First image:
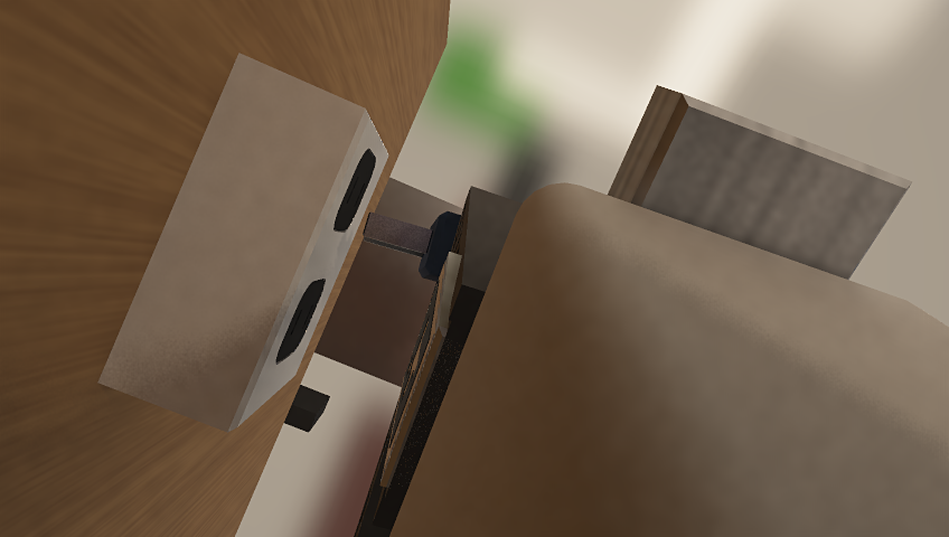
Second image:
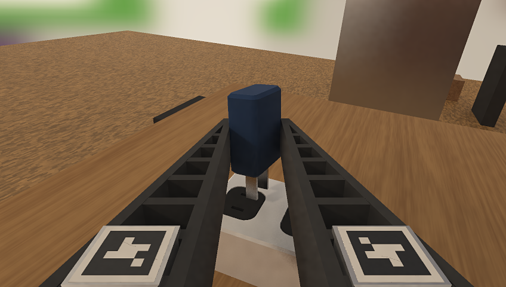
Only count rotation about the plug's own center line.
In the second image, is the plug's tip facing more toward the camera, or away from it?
away

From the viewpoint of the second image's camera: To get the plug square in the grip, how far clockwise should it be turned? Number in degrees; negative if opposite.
-28

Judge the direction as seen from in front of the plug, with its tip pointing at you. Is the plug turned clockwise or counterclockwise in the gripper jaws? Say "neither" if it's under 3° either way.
counterclockwise
